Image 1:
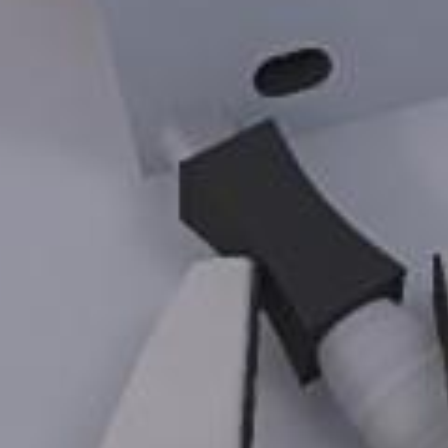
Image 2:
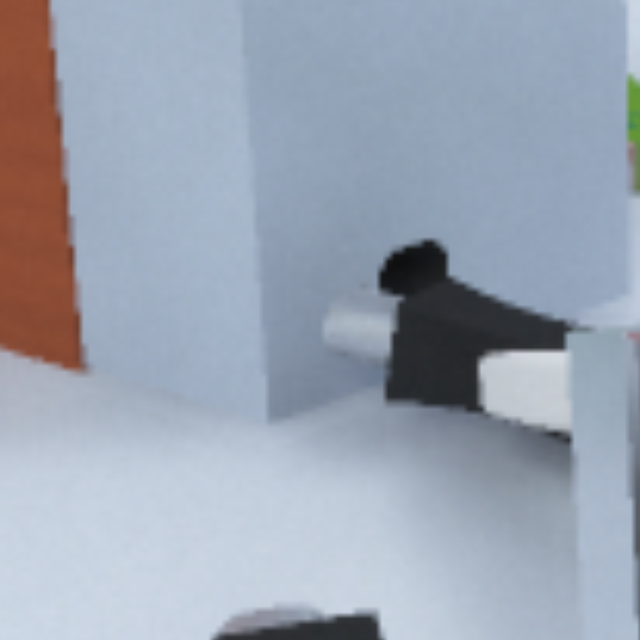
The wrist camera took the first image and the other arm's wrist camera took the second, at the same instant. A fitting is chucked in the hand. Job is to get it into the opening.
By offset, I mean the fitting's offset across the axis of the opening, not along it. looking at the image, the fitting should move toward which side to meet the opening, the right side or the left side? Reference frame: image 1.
the right side

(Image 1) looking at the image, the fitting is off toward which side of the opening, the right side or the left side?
the left side

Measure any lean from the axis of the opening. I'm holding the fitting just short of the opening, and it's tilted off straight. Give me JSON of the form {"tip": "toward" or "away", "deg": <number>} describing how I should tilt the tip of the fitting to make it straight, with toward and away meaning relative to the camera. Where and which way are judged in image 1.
{"tip": "away", "deg": 11.2}

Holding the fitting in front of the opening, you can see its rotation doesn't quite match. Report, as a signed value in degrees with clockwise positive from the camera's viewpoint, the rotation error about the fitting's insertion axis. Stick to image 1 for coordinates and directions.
+6.4 degrees

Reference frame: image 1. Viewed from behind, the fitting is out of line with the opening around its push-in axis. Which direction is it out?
Clockwise

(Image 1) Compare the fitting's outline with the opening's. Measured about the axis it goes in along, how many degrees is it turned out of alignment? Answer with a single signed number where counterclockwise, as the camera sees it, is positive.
-6.4 degrees

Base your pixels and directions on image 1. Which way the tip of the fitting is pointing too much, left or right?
It points too much to the left.
